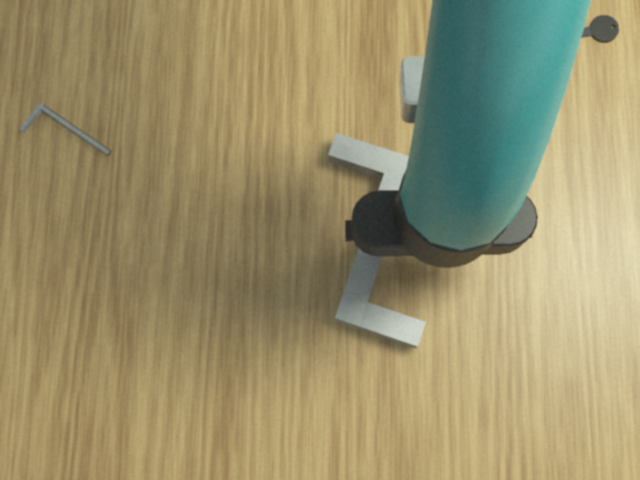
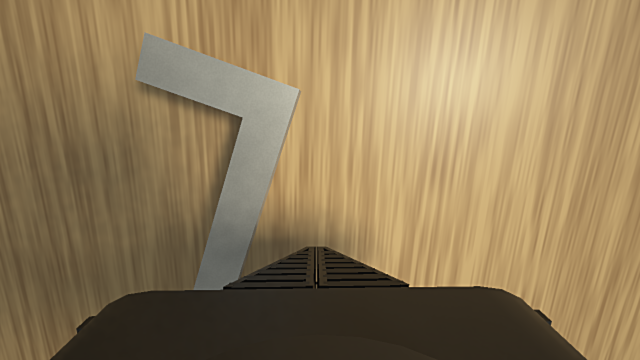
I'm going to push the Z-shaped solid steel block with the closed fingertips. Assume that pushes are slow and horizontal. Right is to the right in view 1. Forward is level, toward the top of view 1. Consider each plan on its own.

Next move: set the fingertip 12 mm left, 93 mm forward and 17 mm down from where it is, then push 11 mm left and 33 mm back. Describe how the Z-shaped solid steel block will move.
It slides along with almost no turn.

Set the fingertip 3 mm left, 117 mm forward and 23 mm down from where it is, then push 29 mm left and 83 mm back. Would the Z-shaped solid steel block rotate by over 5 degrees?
No

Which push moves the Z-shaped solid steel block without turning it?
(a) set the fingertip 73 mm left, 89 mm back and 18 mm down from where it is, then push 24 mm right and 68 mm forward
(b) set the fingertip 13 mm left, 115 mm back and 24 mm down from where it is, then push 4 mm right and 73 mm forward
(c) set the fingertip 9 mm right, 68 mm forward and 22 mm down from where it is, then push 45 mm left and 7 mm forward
(a)

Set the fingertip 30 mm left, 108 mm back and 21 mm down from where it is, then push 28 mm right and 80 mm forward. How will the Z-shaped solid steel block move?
It slides, and turns counterclockwise by about 20° (seen from above).

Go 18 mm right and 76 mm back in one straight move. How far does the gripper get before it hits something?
All the way

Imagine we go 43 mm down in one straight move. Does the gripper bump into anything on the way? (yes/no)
yes

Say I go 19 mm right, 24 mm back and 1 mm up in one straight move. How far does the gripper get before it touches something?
All the way

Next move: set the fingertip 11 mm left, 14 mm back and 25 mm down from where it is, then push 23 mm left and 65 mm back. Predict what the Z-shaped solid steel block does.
It slides, and turns clockwise by about 10° (seen from above).

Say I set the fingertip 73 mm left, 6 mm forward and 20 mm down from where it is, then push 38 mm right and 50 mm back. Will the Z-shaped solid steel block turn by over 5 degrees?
Yes

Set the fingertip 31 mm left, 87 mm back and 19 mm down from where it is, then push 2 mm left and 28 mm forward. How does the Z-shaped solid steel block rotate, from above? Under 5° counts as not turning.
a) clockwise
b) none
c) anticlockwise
b

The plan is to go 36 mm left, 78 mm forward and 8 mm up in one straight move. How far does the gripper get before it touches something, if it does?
All the way
